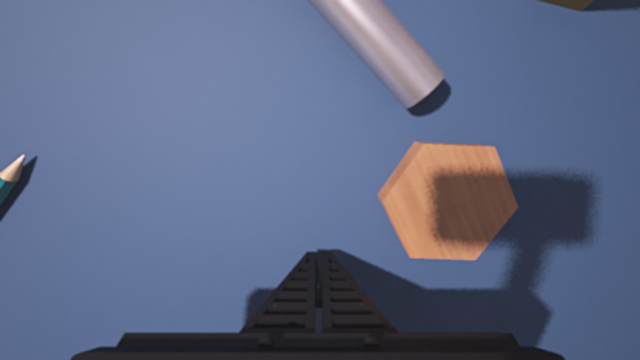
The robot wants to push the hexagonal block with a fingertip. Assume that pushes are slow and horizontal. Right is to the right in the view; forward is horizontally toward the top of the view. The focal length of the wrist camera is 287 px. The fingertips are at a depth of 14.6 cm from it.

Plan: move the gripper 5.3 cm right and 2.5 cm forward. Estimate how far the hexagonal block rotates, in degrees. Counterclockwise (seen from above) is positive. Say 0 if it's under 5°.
0

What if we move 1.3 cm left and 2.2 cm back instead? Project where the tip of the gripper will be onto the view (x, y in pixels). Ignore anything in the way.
(295, 294)

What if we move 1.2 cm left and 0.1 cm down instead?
(295, 254)
